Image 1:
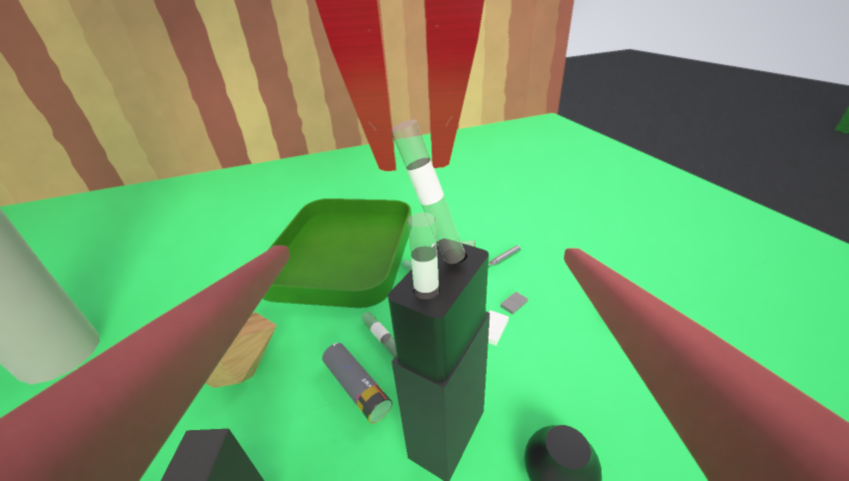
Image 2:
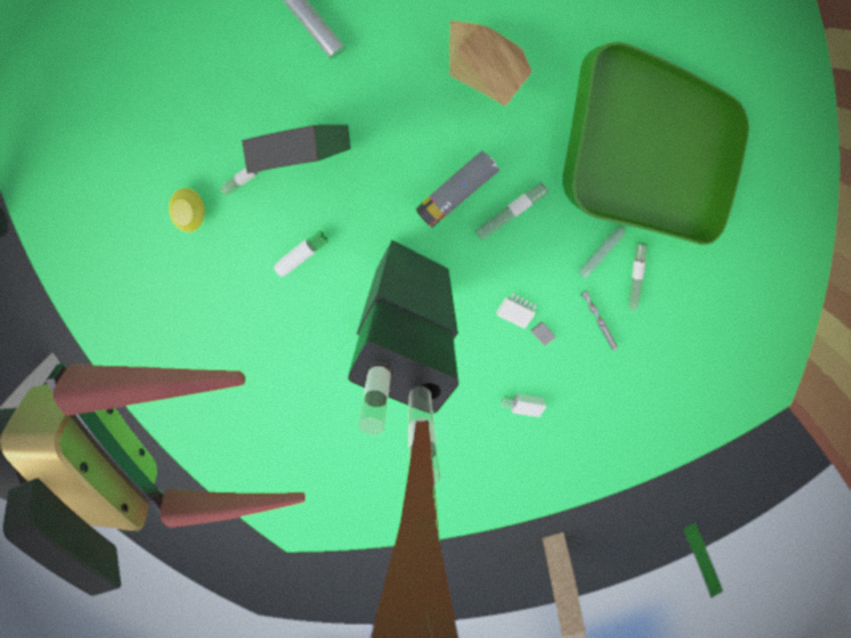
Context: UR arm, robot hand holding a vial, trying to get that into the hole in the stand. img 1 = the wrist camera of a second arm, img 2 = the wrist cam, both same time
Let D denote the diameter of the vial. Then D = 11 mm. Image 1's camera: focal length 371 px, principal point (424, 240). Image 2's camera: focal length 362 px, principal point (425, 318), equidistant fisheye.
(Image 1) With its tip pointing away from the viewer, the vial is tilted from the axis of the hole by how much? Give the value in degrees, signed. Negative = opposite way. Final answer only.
-2
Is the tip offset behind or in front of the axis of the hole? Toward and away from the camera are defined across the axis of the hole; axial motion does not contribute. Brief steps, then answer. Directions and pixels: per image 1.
Image 1: tip at (454, 257), hole at (455, 255)
Image 2: tip at (419, 395), hole at (429, 391)
Let g be the gap along the axis, d the offset away from image 1's camera, and s the offset to the right in image 1
s ≈ -0.2 mm
In image 1 it looks -0.8 mm out along the axis: 0.79 g + 0.61 d = -0.8
In image 2 it looks -5.1 mm across the axis (right is positive): 1.0 d - 0.04 s = -5.1
Solving: g = 2.9 mm, d = -5.1 mm
Final answer: In front
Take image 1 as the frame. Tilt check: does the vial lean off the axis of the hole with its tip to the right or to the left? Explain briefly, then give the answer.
Tip at (454, 257)
50 mm back along its center line: (419, 166)
If it were straight, that would be at (453, 161)
The difference has a component of 35.1 px to the left
At about 2.38 px/mm, that's 35.1 / 2.38 = 14.7 mm
Its rear end leans asin(14.7 / 50) = 17° that way, so its tip points to the right
Final answer: Right
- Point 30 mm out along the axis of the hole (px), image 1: (454, 204)
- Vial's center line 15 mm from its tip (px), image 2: (420, 408)
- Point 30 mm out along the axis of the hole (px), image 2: (430, 434)
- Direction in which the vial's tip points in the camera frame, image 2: [-0.04, -0.23, 0.97]
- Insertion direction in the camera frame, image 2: [0.00, -0.51, 0.86]
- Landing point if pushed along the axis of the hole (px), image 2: (419, 391)
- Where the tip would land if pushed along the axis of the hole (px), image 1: (455, 261)
